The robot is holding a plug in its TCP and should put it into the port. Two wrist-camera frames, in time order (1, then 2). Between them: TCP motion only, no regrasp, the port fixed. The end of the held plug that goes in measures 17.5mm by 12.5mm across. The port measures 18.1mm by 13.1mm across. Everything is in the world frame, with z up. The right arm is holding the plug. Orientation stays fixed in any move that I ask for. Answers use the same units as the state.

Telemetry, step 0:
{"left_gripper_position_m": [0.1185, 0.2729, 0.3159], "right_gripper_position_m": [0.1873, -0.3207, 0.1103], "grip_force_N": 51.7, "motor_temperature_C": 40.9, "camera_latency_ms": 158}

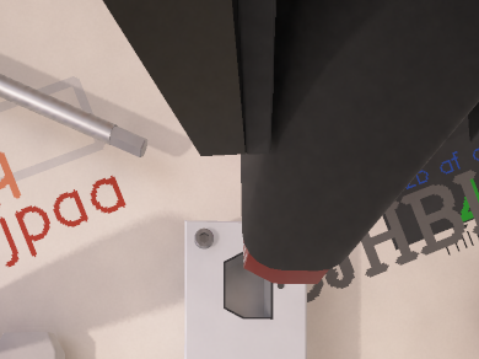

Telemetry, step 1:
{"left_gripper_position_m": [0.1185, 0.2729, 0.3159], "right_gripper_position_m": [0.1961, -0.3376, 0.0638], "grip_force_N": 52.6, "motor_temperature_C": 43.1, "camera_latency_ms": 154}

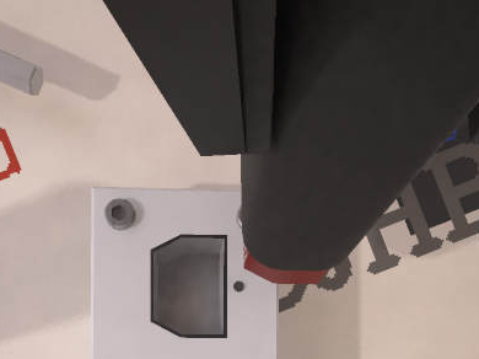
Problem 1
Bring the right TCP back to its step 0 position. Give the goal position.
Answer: [0.1873, -0.3207, 0.1103]
